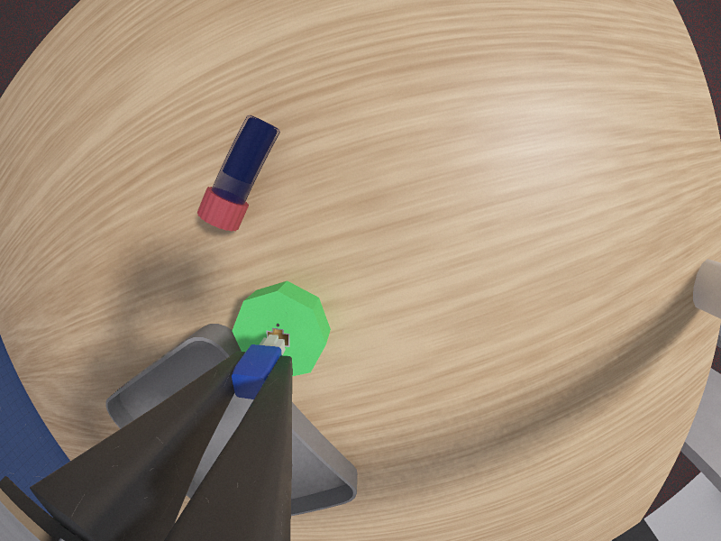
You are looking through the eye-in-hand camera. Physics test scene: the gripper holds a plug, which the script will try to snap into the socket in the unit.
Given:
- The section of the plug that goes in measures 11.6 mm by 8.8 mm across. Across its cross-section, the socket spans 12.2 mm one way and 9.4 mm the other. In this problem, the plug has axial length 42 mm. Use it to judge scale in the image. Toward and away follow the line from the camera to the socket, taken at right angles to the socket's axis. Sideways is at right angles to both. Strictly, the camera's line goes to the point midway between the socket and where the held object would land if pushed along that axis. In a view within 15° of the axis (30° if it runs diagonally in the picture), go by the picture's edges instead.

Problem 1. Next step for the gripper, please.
Turn the plug 4° clockwise, as seen from its tail end. Then slide it straight in.
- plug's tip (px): (274, 343)
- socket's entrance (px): (278, 338)
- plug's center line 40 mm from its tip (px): (250, 384)
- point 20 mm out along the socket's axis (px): (267, 356)
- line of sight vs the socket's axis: 31°
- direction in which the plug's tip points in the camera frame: [-0.01, -0.22, 0.98]
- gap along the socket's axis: 6.2 mm
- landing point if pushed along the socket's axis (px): (277, 338)
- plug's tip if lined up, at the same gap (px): (274, 343)
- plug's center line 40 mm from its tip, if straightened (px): (249, 384)
